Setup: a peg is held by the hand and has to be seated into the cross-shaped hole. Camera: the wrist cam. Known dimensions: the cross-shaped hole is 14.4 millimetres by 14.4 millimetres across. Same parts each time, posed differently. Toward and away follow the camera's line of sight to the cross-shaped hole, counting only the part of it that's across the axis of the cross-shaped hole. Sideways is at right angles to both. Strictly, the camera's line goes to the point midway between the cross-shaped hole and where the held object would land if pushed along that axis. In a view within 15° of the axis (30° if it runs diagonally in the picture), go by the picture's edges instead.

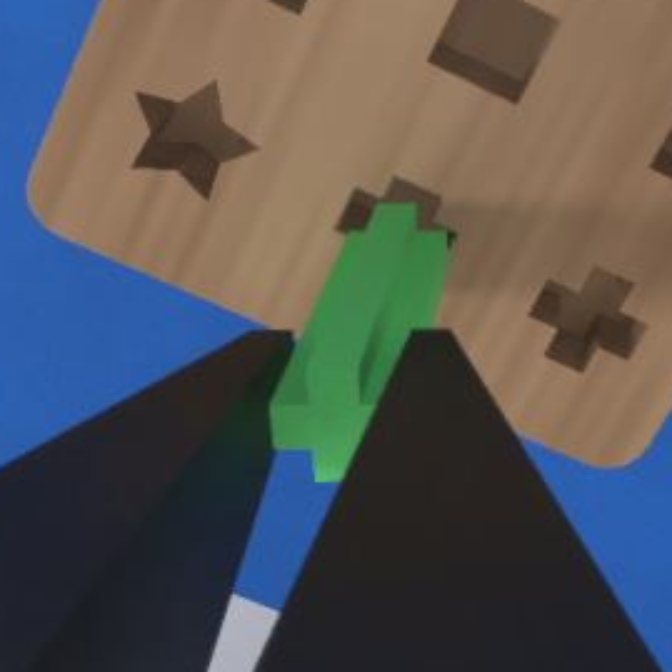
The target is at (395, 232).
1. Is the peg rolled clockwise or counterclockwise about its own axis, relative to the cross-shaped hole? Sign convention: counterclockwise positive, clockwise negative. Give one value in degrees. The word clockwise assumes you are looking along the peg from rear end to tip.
27
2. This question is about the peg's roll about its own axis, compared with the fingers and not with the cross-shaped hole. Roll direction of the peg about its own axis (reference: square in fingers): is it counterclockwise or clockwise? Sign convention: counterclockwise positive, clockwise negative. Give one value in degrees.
0

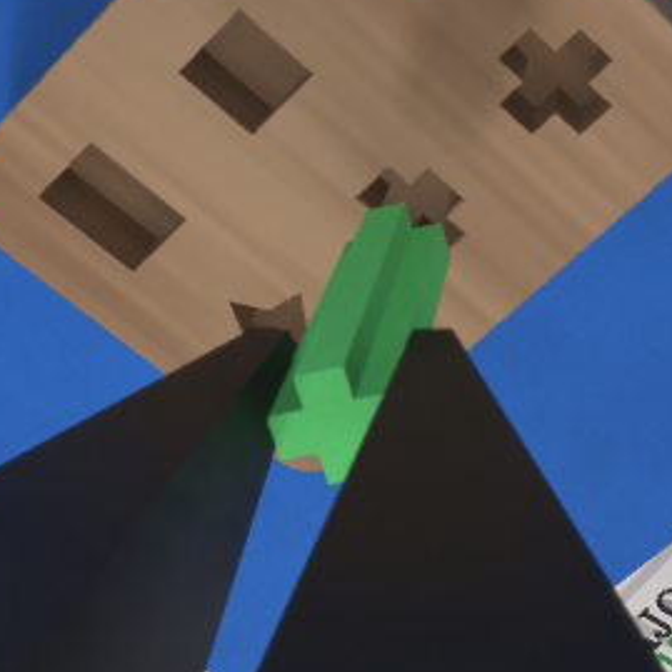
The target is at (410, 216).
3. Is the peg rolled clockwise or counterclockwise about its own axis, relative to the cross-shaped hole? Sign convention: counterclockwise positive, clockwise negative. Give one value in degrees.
-32
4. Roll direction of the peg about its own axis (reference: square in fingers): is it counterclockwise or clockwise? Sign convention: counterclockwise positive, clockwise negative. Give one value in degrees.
12

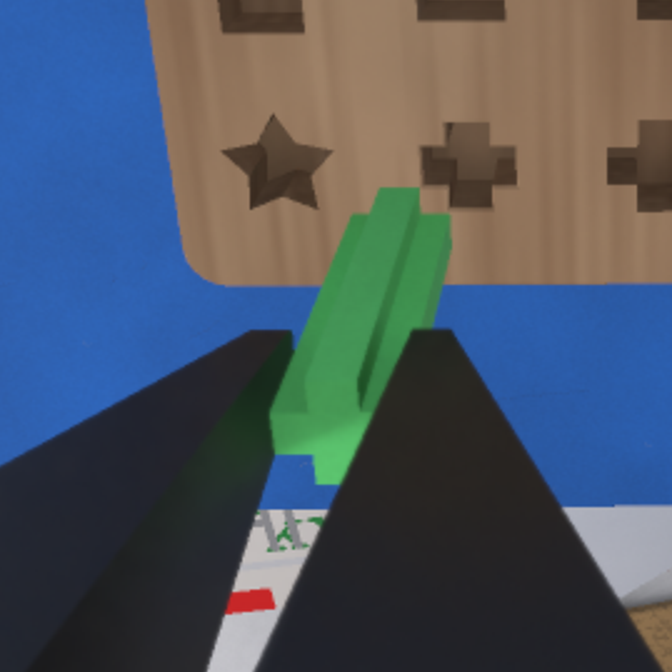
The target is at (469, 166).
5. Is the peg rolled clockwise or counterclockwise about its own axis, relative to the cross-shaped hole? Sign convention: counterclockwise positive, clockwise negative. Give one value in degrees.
0
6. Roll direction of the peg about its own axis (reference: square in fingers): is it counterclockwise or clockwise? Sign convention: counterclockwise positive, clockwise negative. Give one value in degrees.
0

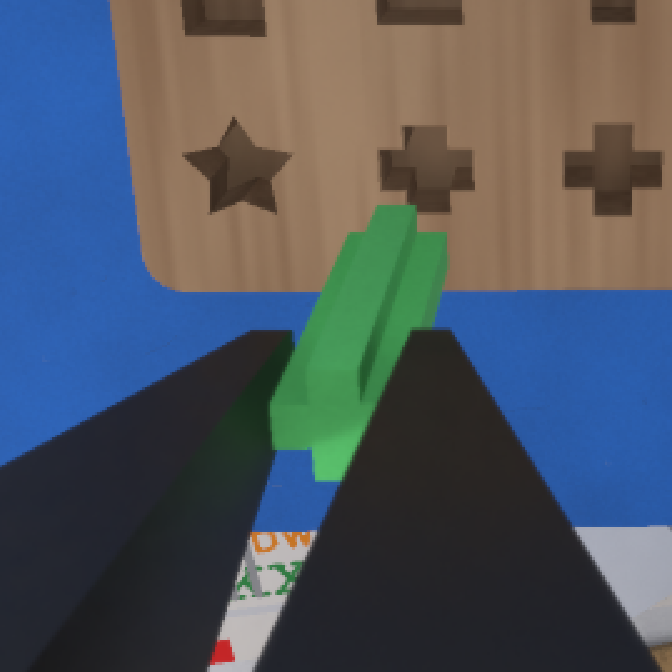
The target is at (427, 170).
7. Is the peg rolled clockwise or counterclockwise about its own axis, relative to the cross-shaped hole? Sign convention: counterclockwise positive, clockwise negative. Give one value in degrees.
0
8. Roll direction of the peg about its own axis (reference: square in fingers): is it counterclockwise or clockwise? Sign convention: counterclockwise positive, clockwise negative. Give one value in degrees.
0

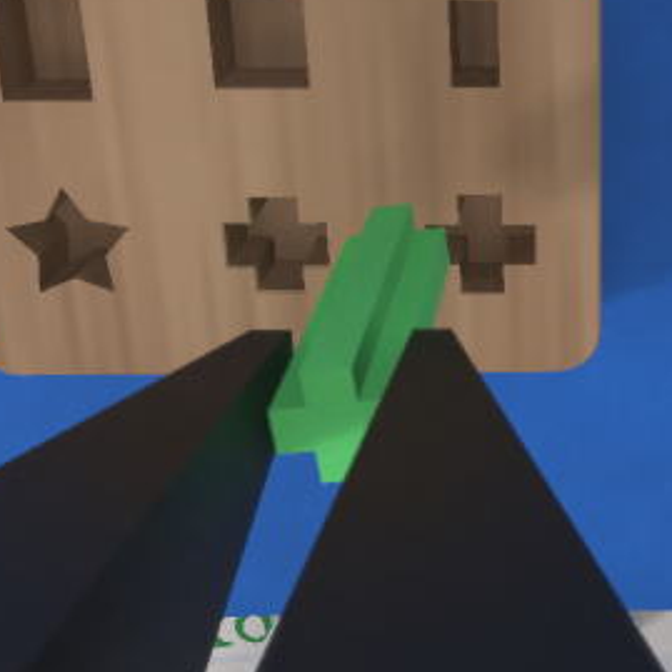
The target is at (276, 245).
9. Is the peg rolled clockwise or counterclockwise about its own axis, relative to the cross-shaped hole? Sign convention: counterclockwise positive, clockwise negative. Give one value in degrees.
6
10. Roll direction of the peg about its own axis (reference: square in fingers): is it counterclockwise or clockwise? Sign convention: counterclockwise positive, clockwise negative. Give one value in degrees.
6
